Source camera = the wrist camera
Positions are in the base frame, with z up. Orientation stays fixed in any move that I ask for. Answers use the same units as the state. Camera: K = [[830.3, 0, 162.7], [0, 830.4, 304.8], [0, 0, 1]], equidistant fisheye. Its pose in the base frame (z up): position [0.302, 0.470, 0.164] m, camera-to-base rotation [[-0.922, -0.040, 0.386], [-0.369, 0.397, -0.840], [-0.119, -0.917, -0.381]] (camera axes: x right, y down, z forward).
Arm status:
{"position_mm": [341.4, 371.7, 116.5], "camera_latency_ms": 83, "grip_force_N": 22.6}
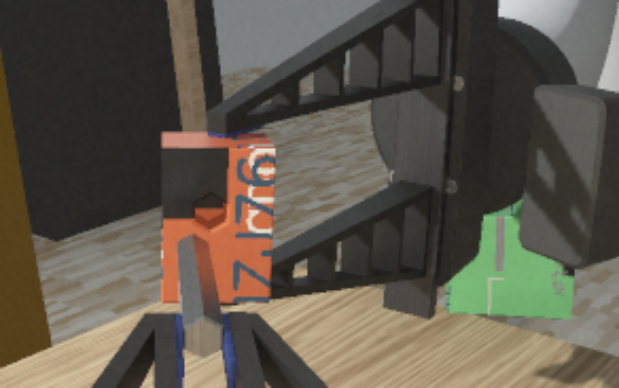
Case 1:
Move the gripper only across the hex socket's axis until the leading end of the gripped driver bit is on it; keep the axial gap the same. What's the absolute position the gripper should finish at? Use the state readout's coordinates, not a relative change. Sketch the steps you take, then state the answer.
Now at [341.4, 371.7, 116.5]
Move by [-4.0, -1.7, 1.8]
x: 341.4 - 4.0 = 337.4
y: 371.7 - 1.7 = 370.0
z: 116.5 + 1.8 = 118.3
Answer: [337.4, 370.0, 118.3]
